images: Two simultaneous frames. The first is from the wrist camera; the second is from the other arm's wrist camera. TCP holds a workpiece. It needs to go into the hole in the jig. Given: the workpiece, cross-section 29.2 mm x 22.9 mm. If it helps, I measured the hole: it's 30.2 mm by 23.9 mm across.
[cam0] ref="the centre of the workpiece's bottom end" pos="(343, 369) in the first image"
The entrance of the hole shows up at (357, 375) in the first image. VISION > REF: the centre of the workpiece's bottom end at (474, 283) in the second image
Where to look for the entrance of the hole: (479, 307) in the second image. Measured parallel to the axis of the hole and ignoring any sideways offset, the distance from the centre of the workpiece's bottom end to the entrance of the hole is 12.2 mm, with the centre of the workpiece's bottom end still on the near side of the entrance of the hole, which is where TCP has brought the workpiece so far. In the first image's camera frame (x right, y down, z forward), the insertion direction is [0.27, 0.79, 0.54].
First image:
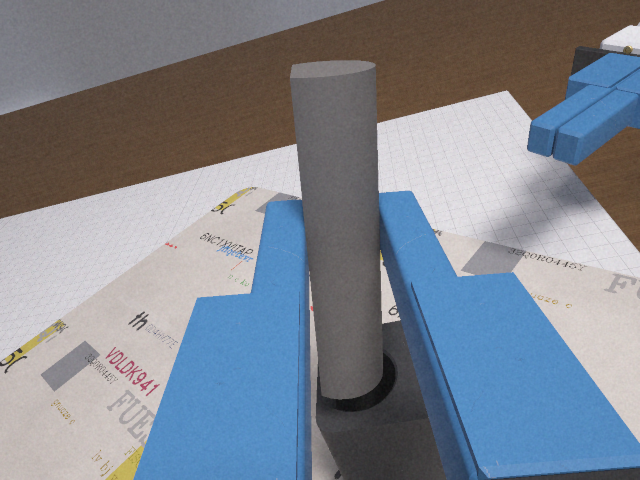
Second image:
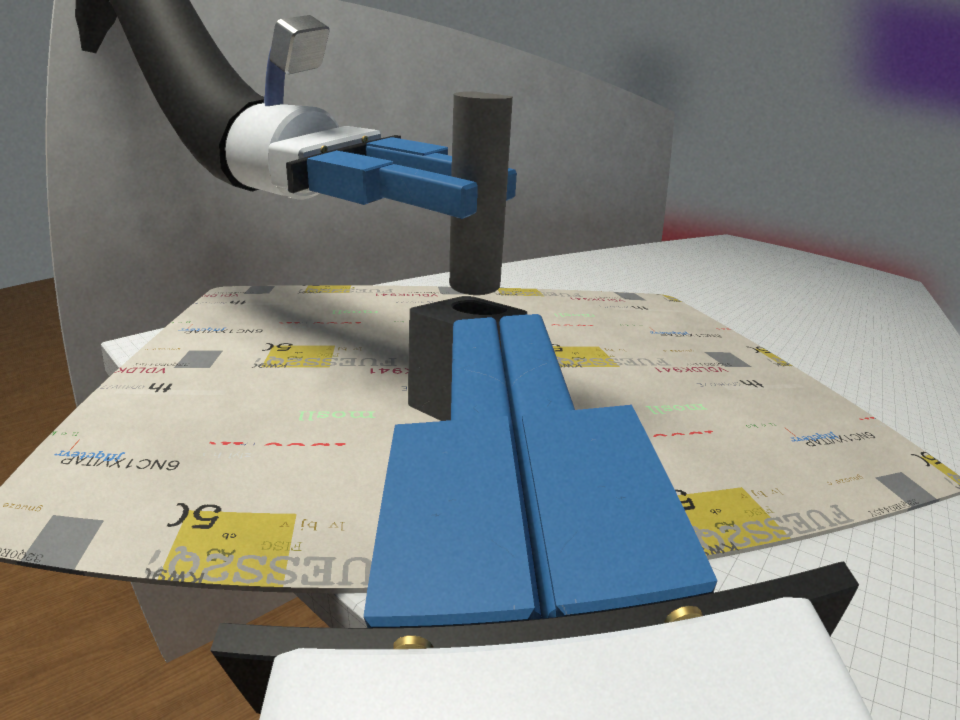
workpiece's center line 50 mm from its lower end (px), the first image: (334, 250)
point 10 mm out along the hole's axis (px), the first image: (350, 359)
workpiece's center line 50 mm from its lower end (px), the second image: (478, 199)
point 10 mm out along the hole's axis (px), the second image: (480, 289)
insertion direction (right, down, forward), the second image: [-0.06, 0.93, 0.35]
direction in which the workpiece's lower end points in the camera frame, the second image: [-0.04, 0.82, 0.57]
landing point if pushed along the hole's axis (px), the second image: (473, 304)
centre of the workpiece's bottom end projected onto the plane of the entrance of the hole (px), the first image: (351, 390)
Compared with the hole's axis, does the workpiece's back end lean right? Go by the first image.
yes
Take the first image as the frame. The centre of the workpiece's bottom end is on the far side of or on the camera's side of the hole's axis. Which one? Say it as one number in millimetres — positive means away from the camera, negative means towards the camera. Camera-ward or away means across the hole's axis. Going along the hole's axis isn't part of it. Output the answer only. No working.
-5.4
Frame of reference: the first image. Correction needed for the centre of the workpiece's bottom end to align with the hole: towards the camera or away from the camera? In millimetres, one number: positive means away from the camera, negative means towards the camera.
5.4
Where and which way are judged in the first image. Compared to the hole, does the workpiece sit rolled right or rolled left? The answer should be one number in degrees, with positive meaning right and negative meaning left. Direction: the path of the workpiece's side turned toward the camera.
4.5
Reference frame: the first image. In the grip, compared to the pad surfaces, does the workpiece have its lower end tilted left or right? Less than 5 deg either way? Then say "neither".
neither
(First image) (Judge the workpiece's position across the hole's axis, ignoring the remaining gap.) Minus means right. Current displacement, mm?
4.0 mm
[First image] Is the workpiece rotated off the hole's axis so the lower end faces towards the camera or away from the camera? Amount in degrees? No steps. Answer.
towards, 5.0 deg
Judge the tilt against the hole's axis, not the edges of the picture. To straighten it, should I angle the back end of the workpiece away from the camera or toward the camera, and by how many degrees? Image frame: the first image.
Toward the camera, 5.0 degrees
